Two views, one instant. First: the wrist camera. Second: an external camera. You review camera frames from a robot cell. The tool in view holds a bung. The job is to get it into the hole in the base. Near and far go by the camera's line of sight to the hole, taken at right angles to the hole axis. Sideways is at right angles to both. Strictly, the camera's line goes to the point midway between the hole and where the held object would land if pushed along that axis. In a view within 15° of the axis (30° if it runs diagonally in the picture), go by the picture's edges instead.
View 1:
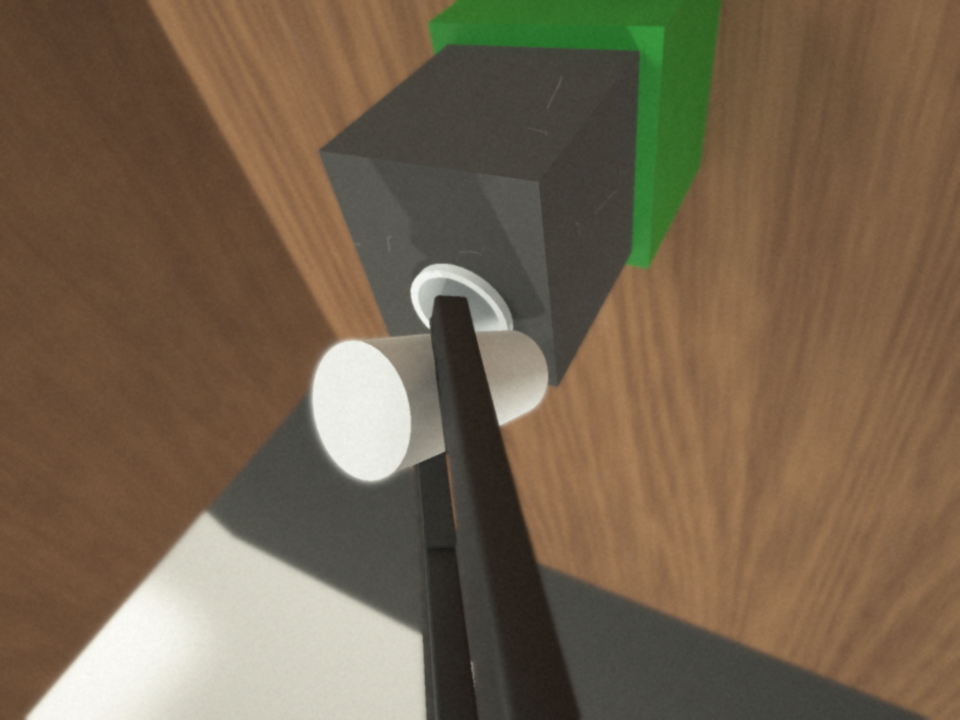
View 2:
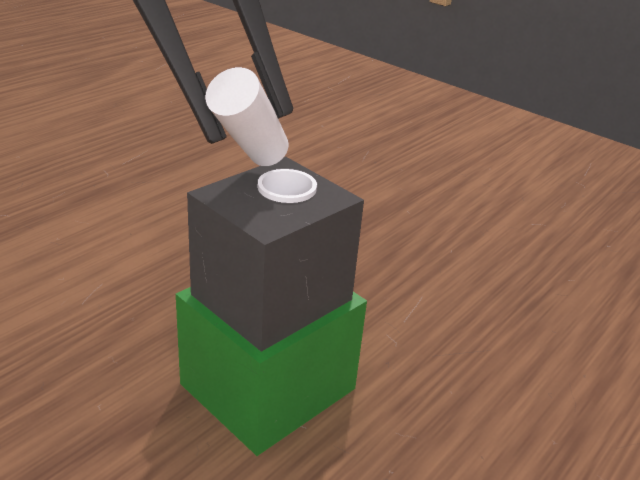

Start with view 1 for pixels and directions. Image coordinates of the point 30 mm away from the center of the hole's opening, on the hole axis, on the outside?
[384, 415]

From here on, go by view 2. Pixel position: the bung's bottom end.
[268, 148]

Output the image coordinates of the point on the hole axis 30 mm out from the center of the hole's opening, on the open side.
[290, 116]

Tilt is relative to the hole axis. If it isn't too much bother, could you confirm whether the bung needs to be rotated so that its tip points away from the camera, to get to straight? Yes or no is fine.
No

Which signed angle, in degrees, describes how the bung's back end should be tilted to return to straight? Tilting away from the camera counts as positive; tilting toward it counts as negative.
+32°

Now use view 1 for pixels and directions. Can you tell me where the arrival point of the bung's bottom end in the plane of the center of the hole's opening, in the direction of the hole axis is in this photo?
[527, 344]

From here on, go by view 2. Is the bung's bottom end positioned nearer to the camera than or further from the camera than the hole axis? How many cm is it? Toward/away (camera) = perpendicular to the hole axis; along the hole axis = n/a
1.50 cm further

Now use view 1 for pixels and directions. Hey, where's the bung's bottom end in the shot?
[510, 372]

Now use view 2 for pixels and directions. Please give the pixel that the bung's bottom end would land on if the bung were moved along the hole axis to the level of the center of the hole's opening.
[268, 165]

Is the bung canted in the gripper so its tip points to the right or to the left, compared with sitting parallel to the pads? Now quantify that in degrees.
20 degrees right

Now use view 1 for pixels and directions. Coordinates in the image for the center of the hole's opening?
[458, 314]

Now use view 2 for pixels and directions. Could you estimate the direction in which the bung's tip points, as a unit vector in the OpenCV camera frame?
[0.26, 0.40, 0.88]

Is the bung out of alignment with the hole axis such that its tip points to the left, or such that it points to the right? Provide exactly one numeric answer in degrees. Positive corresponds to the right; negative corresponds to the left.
+20

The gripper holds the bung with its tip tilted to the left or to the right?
The tip is tilted to the right.

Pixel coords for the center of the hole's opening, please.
[287, 182]

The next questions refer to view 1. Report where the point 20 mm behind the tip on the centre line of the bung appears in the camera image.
[450, 387]

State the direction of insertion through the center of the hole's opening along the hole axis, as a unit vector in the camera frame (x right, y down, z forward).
[0.47, -0.70, 0.54]

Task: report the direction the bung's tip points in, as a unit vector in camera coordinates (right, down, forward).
[0.59, -0.12, 0.80]

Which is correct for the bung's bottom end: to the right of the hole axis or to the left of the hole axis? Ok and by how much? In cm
1.64 cm right

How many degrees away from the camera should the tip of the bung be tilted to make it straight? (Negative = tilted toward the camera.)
-28°

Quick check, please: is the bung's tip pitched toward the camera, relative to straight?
No
